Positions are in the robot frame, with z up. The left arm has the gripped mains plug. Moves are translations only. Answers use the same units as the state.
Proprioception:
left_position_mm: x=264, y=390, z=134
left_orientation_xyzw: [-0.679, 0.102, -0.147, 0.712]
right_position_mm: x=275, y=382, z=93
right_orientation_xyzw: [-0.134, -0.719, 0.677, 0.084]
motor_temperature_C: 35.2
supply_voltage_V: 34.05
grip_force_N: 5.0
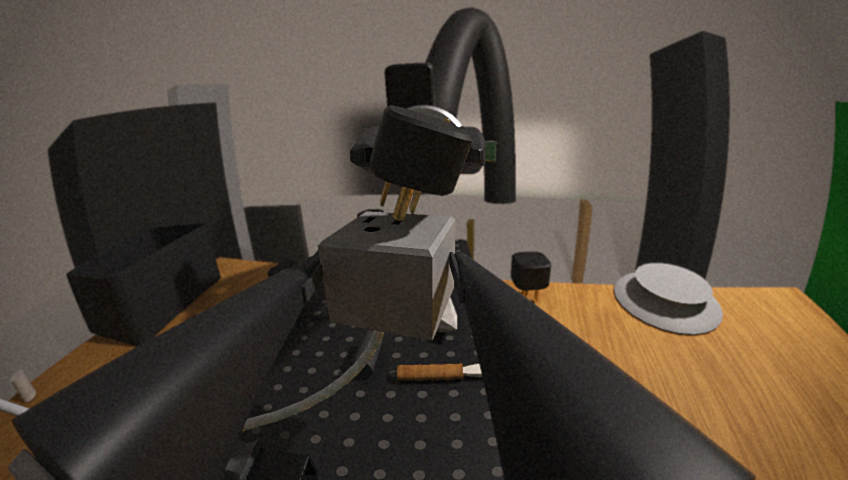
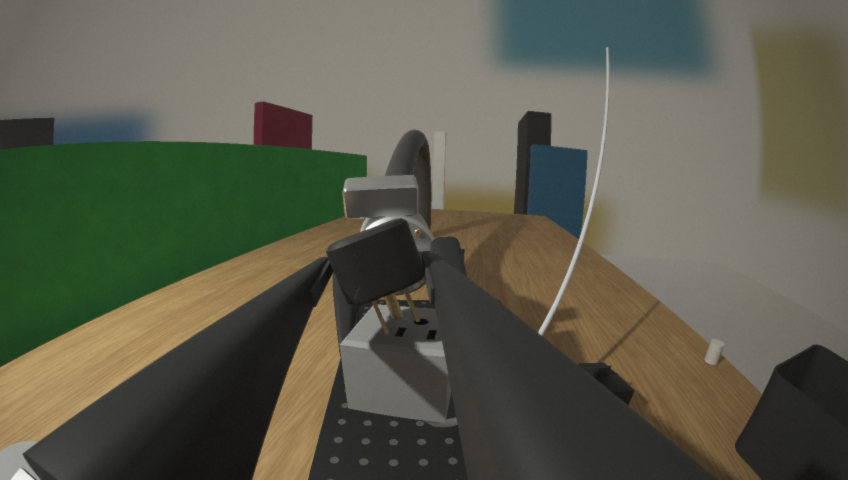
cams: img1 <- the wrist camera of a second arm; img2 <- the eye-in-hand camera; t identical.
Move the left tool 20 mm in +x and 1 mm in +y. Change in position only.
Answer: x=20, y=1, z=0
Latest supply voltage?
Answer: 34.05 V
